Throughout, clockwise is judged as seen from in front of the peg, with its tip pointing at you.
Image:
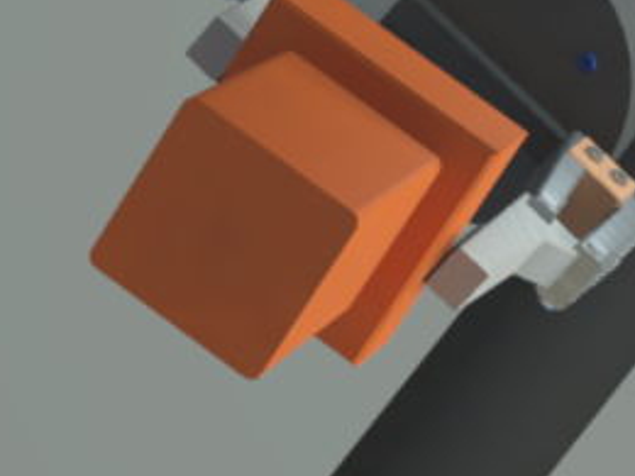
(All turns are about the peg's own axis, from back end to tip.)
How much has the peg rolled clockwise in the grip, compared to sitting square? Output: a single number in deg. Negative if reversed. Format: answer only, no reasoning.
-8
